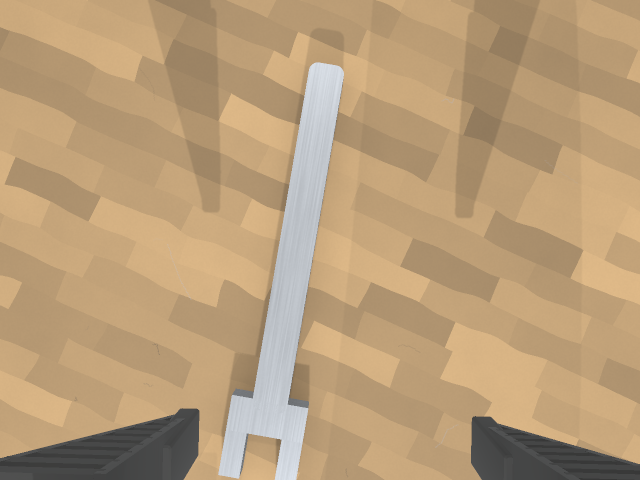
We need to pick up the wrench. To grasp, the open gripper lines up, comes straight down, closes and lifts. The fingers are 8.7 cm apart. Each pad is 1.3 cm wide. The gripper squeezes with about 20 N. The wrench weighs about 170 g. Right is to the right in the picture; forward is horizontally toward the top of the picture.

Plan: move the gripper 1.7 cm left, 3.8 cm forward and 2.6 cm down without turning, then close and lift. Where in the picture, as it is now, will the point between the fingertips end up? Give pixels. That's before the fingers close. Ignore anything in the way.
(288, 306)

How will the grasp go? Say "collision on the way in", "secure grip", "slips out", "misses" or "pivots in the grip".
misses

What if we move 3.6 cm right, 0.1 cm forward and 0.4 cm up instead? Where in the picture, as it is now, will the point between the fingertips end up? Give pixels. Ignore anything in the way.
(449, 439)

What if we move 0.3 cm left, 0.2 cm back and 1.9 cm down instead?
(324, 419)
